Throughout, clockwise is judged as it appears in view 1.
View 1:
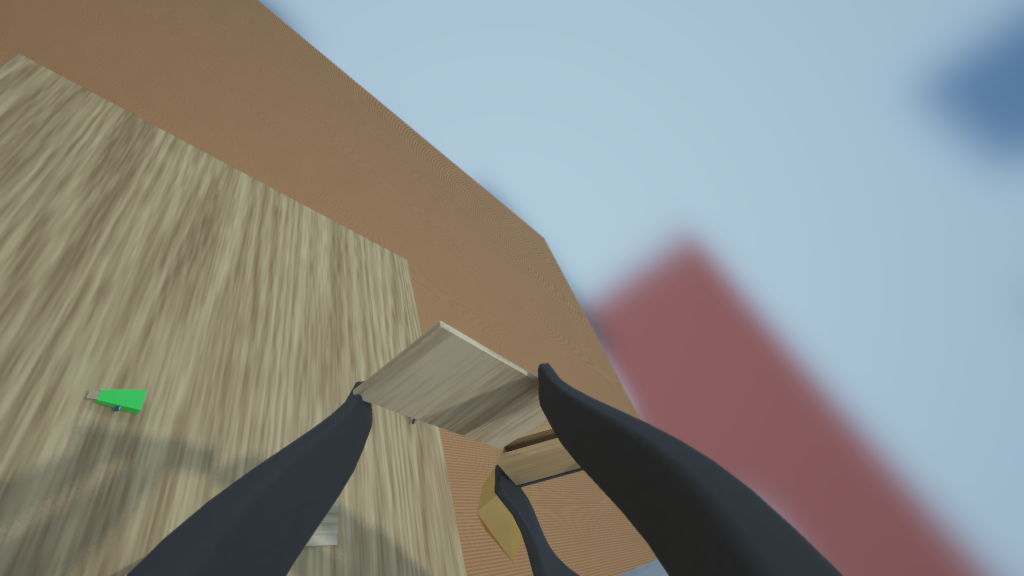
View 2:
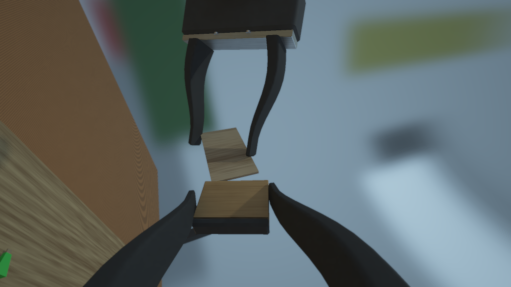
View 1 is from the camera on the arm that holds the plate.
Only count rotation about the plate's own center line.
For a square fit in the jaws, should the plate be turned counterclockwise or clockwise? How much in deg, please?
Clockwise, 7 degrees

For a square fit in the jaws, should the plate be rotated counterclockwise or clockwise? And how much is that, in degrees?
Clockwise, 7 degrees
